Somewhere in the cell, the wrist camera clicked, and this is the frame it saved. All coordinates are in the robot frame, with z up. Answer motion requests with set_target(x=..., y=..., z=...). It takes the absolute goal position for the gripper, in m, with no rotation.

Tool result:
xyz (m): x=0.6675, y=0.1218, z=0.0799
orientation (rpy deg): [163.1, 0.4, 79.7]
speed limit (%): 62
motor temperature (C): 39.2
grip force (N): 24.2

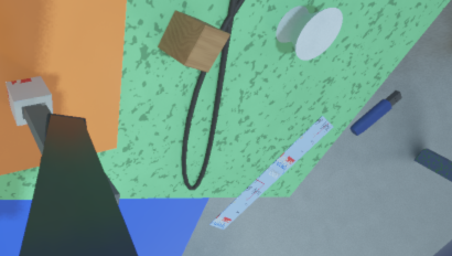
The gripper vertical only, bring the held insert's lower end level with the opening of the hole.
set_target(x=0.6675, y=0.1218, z=0.0749)

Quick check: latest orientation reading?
[163.1, 0.4, 79.7]

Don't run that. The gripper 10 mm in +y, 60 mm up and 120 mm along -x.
set_target(x=0.5475, y=0.1318, z=0.1399)
